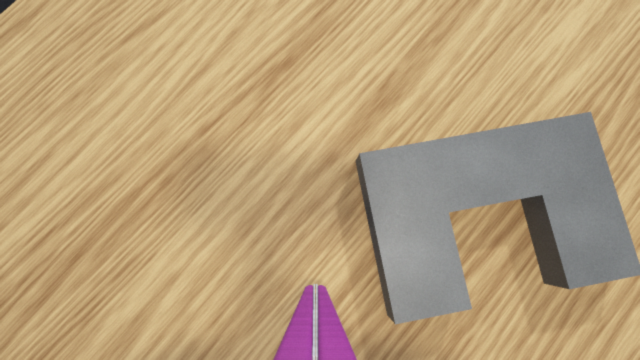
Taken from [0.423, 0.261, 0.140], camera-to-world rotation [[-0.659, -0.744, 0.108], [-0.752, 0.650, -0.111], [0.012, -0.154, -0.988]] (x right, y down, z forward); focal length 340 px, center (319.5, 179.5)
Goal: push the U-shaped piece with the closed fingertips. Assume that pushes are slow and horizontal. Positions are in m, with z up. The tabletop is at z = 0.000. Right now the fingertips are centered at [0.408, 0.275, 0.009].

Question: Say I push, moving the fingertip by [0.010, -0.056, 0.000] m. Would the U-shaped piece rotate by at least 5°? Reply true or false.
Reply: true
